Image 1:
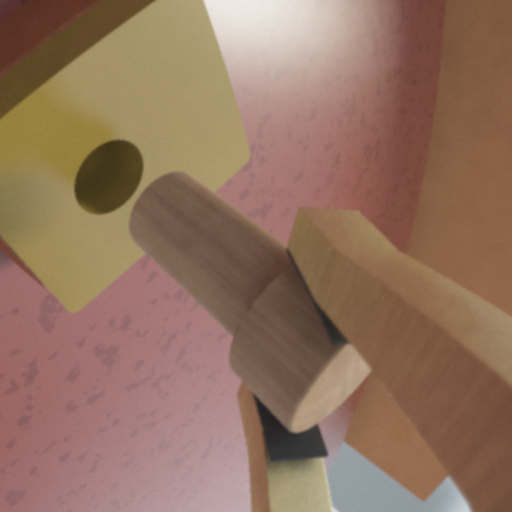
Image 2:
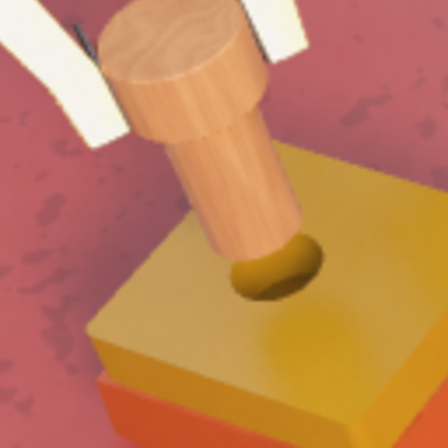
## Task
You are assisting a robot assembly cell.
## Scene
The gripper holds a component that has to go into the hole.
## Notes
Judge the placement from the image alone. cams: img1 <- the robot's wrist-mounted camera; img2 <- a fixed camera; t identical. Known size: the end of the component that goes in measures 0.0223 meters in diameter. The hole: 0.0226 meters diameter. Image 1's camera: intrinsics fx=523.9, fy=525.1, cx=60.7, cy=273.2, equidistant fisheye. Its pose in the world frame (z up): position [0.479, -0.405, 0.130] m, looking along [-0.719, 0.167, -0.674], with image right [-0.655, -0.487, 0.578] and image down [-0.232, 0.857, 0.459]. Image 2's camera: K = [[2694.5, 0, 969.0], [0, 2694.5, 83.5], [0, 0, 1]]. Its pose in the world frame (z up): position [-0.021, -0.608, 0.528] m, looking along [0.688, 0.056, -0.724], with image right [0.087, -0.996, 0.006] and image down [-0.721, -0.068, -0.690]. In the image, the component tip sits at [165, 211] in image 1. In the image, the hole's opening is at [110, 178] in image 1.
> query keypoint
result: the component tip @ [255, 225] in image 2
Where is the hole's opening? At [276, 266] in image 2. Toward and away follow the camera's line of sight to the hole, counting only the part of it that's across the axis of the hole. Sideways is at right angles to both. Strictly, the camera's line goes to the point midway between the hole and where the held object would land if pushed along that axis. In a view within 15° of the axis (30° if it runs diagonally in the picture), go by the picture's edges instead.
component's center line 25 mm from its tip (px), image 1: [231, 266]
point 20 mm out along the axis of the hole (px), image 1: [155, 212]
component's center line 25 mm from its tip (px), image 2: [221, 149]
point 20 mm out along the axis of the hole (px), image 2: [252, 208]
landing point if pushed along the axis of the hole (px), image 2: [278, 280]
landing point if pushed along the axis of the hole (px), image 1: [123, 179]
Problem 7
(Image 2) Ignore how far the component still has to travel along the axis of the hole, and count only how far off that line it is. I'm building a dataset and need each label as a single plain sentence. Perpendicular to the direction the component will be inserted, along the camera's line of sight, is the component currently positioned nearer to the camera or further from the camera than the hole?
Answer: It is positioned nearer to the camera.
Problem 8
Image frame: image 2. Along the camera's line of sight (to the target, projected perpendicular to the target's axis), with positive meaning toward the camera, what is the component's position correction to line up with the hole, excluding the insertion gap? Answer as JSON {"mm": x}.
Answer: {"mm": -4.6}
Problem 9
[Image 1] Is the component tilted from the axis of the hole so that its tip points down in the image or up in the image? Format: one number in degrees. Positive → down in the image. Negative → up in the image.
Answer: -1.2
